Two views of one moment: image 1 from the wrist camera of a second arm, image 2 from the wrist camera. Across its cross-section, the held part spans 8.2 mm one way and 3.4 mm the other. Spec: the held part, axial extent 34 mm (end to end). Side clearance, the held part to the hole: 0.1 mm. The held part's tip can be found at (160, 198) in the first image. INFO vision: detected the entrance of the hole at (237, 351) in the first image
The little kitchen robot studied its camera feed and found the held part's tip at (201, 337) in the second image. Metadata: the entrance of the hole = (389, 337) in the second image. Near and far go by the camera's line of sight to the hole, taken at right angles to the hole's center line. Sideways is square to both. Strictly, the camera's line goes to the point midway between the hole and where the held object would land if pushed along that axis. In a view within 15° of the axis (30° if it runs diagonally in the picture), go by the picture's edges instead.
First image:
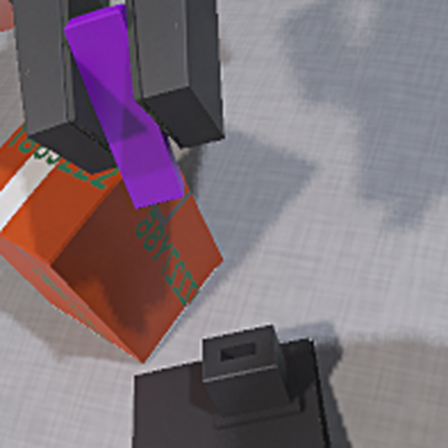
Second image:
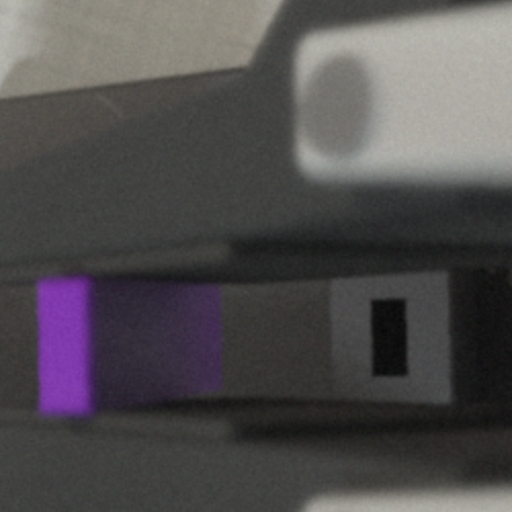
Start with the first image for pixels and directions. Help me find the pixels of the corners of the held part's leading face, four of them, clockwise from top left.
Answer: (138, 197), (185, 186), (184, 198), (136, 210)

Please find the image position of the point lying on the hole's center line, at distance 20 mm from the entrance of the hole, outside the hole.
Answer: (213, 295)

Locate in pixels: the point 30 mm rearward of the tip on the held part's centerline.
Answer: (102, 38)

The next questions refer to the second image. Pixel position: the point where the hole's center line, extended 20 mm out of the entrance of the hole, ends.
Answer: (349, 339)

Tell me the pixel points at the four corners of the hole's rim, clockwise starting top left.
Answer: (370, 299), (406, 297), (408, 376), (372, 377)

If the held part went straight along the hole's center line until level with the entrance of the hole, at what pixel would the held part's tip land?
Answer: (340, 335)

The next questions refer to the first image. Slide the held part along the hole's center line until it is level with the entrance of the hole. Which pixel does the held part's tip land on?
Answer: (237, 369)

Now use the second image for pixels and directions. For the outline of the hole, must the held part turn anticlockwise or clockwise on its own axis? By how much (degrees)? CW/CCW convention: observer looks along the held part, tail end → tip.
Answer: Anticlockwise, 1°

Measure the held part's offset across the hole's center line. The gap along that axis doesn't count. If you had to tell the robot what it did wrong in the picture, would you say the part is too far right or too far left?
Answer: I'd say it's too far left.

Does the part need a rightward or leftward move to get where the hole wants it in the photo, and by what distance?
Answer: Rightward, 4.9 mm

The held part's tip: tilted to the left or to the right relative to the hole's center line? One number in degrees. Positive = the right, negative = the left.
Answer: -3

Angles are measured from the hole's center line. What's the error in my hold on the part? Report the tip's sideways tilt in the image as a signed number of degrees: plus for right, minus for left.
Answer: -3°
